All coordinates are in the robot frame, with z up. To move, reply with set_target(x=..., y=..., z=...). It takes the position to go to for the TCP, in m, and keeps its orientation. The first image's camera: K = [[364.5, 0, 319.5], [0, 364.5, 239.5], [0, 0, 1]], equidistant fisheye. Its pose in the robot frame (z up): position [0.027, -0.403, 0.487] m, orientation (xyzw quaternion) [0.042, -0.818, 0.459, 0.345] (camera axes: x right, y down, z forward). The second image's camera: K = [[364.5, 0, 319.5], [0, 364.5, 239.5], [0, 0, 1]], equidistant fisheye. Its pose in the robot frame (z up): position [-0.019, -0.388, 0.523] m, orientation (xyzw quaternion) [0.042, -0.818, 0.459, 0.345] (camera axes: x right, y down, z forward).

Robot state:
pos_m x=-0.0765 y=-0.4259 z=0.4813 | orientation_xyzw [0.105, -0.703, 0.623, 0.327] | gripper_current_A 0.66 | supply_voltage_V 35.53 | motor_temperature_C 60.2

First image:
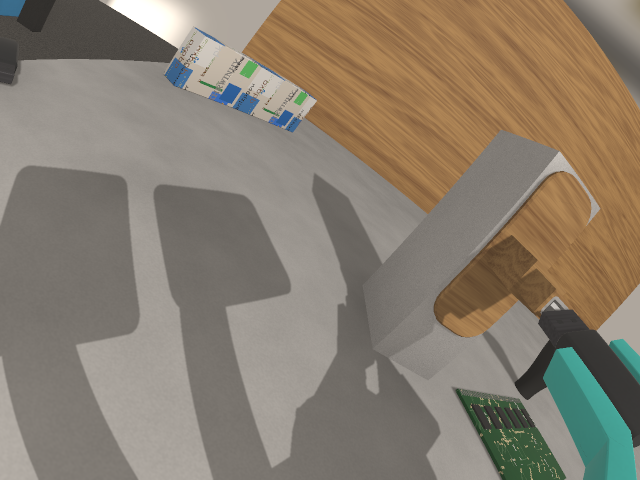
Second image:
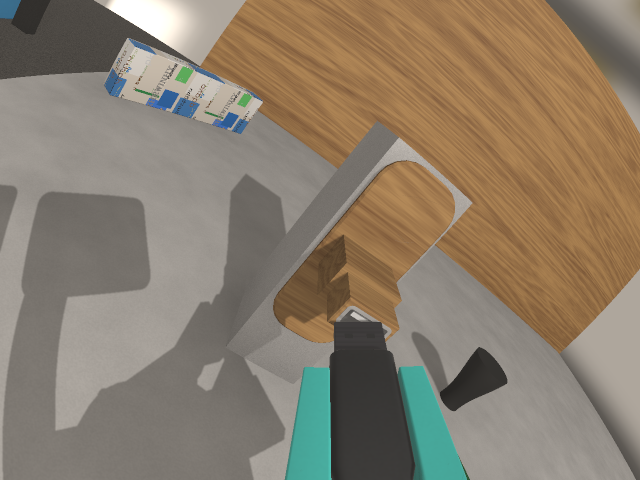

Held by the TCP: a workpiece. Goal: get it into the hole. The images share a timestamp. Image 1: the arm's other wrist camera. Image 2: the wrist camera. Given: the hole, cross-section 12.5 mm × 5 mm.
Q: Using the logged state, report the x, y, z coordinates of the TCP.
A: x=-0.0765 y=-0.4259 z=0.4813
